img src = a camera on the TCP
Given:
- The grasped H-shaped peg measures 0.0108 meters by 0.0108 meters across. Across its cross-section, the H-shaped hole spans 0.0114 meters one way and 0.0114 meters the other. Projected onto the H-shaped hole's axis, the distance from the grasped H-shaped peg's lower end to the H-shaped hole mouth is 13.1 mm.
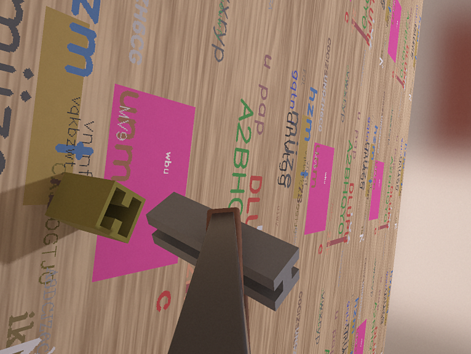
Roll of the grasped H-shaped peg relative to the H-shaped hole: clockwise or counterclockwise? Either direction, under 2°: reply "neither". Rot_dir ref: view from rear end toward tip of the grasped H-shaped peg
Clockwise

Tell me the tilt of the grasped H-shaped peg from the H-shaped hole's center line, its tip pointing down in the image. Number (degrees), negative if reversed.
-11.0

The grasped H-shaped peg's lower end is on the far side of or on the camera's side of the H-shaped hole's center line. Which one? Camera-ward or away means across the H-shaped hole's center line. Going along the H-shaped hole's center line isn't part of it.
Far side

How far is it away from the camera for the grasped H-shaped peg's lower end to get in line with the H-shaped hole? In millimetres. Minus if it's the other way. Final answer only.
-3.1

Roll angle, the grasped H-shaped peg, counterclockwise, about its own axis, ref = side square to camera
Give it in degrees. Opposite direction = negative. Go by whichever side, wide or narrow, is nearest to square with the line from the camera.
-33.9

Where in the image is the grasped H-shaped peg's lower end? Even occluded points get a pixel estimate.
[164, 217]

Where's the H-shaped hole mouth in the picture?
[121, 213]

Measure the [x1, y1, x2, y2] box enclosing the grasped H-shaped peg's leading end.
[145, 194, 180, 240]

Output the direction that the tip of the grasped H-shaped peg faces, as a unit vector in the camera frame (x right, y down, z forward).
[-0.79, -0.28, 0.54]

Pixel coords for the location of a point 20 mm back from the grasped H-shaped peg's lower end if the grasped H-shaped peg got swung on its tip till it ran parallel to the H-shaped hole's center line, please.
[224, 230]

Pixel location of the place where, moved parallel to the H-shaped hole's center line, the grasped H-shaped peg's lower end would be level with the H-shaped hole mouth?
[130, 209]

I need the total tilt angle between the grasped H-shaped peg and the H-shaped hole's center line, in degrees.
11.1
